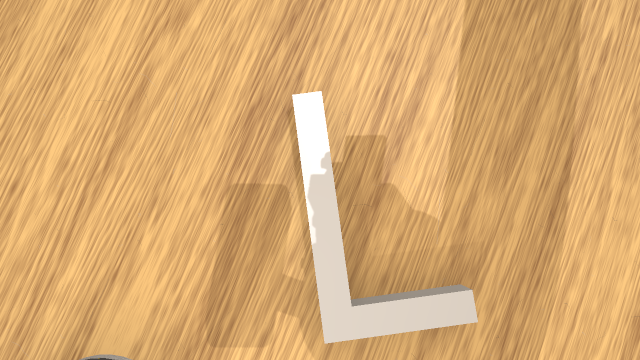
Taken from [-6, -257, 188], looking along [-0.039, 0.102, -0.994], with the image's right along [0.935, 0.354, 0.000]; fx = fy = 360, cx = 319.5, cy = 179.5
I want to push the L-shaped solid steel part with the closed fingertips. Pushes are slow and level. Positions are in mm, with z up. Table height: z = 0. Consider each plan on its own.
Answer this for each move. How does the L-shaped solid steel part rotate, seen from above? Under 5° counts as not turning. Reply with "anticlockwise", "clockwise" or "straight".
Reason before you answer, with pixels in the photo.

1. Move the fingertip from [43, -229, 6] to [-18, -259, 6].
Center of mass: [350, 243]
Path: [429, 201] to [296, 215]
Looking along the push, its line passes 17 mm right of the center of mass.
Pushing on the right turns it counterclockwise.
Answer: anticlockwise

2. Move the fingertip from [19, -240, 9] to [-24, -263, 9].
Center of mass: [350, 243]
Path: [378, 205] to [280, 218]
Looking along the push, its line passes 17 mm right of the center of mass.
Pushing on the right turns it counterclockwise.
Answer: anticlockwise

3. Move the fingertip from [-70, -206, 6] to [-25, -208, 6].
Center of mass: [350, 243]
Path: [239, 84] to [318, 117]
Looking along the push, its line passes 53 mm left of the center of mass.
Pushing on the left turns it clockwise.
Answer: clockwise

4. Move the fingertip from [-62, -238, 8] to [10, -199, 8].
Center of mass: [350, 243]
Path: [229, 145] to [388, 124]
Looking along the push, its line passes 57 mm left of the center of mass.
Pushing on the left turns it clockwise.
Answer: clockwise
